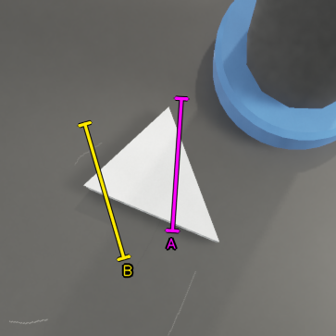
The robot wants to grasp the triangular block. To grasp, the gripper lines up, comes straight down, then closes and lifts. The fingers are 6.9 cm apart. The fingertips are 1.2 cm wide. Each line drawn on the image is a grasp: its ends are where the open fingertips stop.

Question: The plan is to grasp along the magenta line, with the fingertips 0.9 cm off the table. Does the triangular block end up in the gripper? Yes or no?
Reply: Yes
